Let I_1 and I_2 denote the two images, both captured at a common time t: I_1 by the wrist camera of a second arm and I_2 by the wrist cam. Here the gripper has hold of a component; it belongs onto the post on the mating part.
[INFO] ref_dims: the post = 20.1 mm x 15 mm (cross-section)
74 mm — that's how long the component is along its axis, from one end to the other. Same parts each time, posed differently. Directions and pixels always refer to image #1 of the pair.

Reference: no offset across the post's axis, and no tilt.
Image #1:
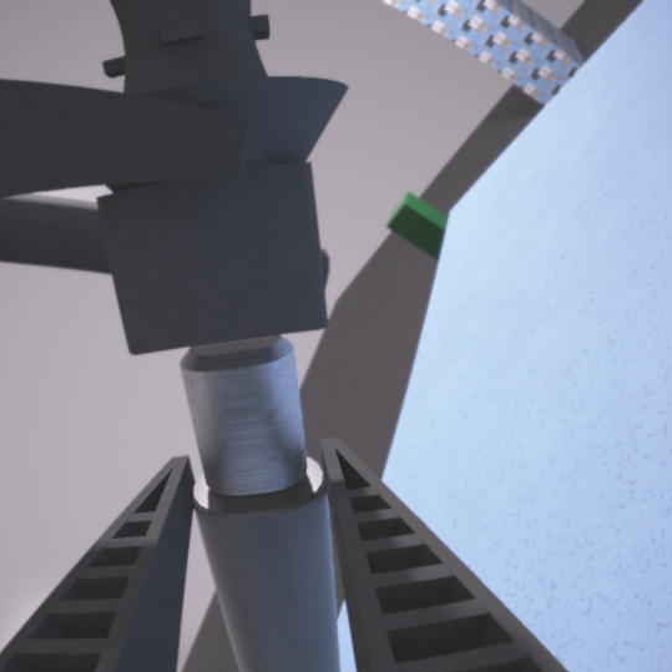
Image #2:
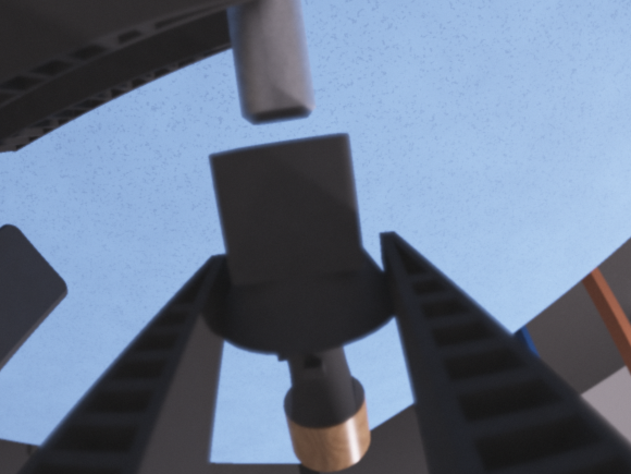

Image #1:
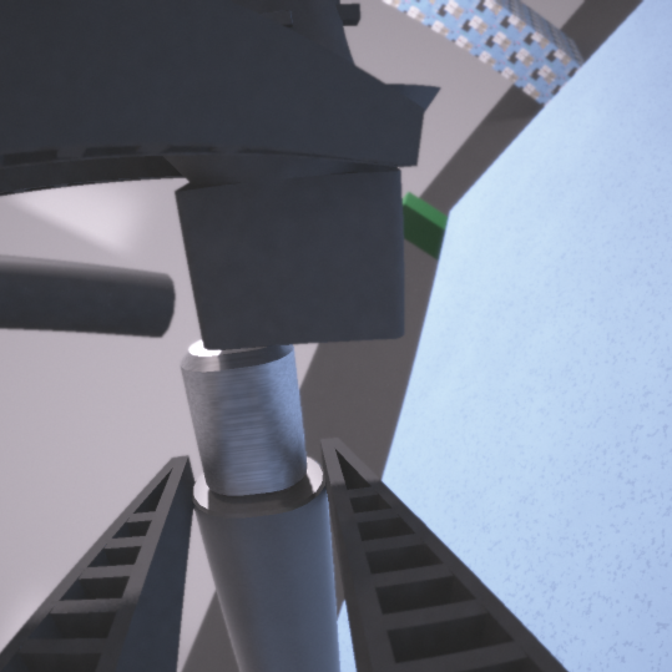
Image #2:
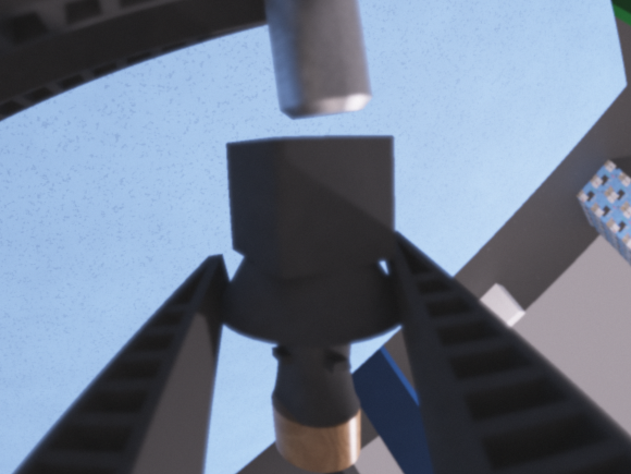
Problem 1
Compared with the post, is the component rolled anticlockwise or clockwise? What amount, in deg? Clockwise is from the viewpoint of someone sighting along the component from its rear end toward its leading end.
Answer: clockwise, 6 deg
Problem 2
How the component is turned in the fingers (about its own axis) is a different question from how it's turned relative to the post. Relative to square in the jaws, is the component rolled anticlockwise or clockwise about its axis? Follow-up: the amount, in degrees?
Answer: clockwise, 29 deg
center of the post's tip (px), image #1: (234, 342)

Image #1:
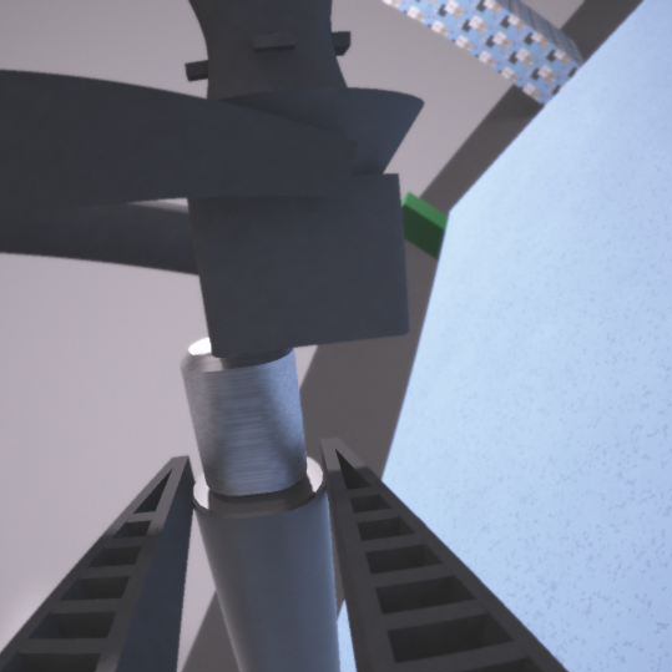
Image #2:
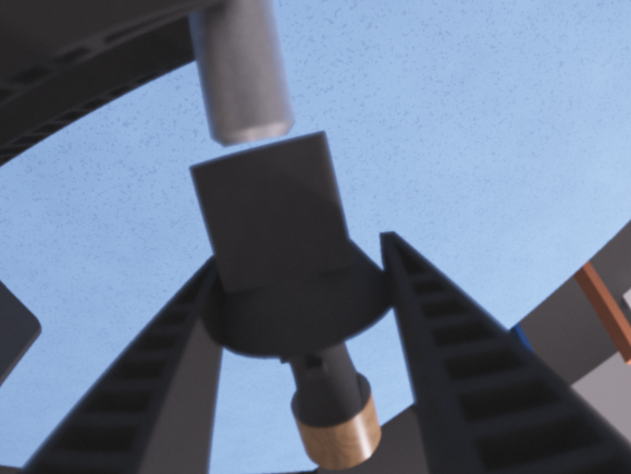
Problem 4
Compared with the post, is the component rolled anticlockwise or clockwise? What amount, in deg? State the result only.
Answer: anticlockwise, 2 deg
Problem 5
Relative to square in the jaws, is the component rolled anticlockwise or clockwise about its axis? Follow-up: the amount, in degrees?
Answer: 0 deg
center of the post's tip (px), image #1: (234, 342)

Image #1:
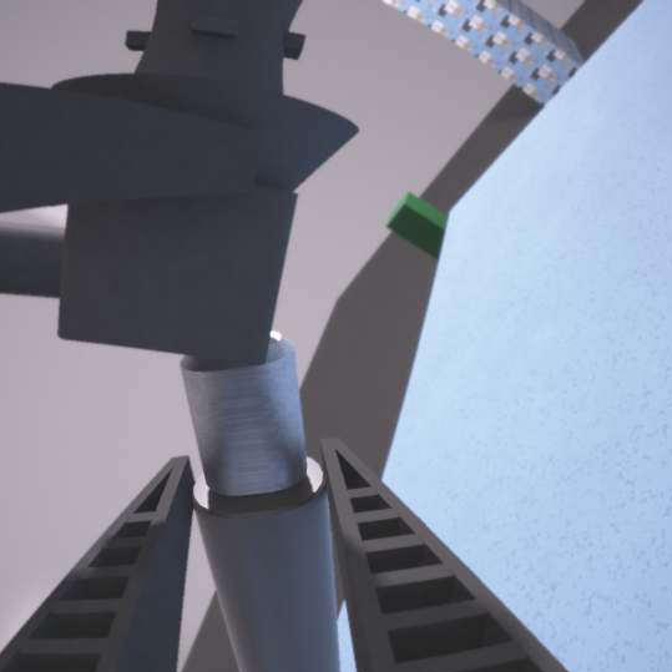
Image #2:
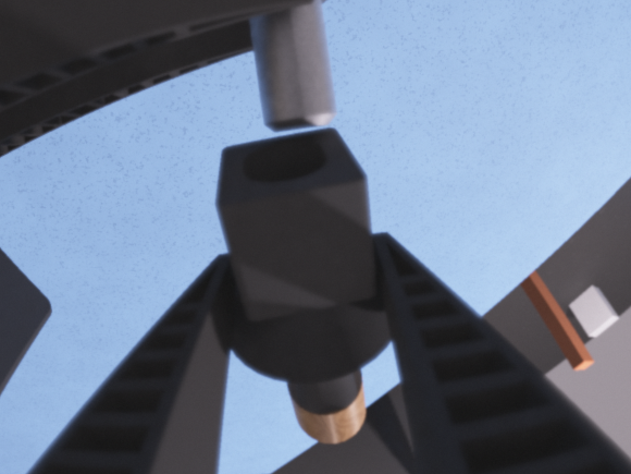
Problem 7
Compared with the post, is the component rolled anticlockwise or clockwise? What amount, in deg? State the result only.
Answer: anticlockwise, 2 deg
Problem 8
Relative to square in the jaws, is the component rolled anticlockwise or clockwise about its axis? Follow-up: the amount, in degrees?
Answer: clockwise, 7 deg
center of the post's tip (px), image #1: (234, 342)

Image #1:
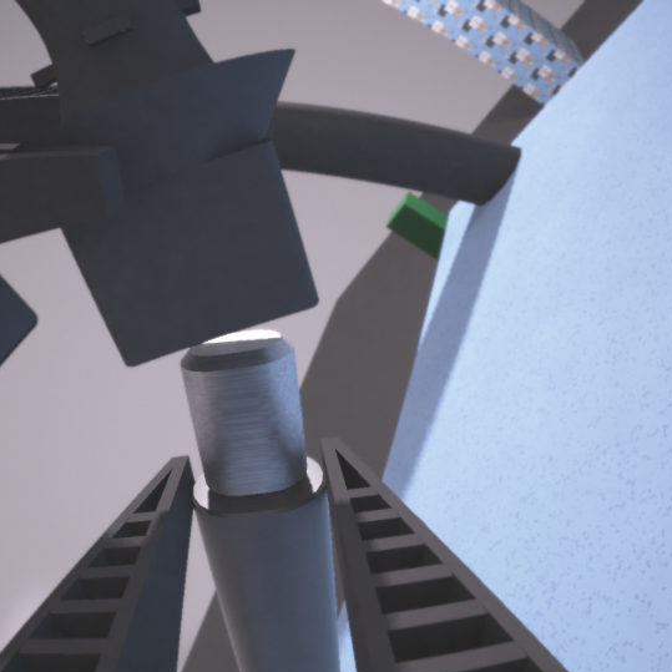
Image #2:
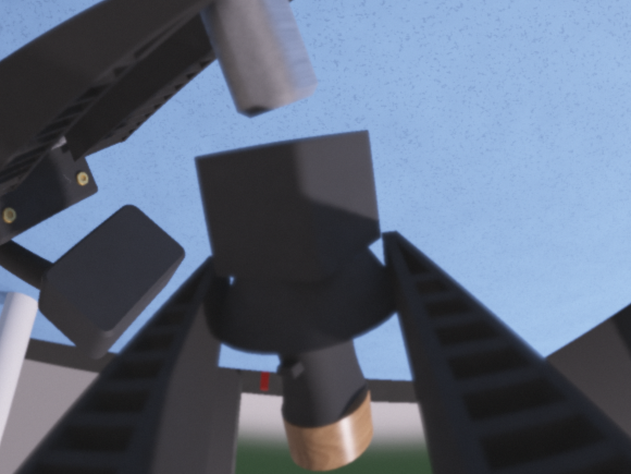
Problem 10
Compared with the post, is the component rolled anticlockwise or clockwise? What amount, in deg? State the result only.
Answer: anticlockwise, 3 deg
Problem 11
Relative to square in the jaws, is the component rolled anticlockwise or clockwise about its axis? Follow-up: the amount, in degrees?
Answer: anticlockwise, 29 deg
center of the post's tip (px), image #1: (234, 342)

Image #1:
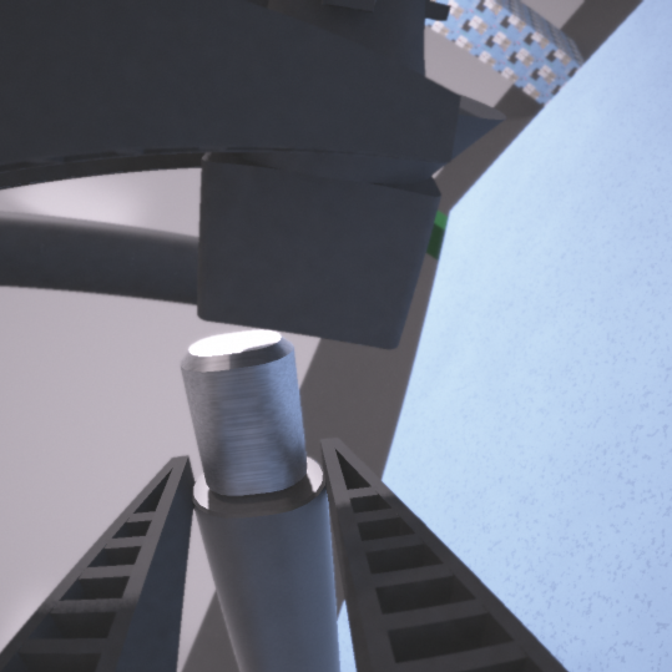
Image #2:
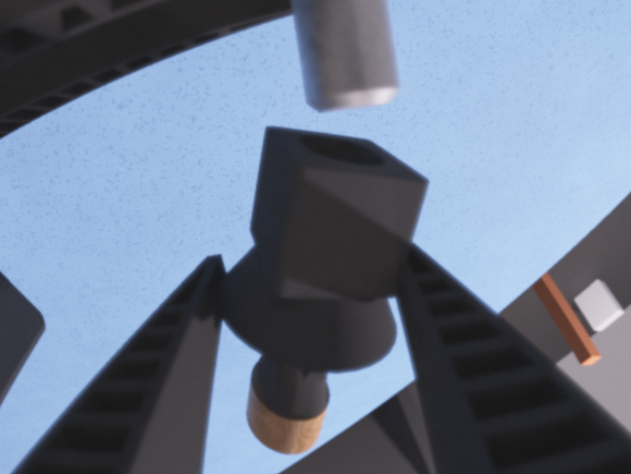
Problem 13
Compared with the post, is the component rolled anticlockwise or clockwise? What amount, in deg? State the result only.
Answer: clockwise, 8 deg
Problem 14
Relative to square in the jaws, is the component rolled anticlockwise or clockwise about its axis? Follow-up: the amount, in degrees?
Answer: clockwise, 15 deg
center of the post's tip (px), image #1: (234, 342)
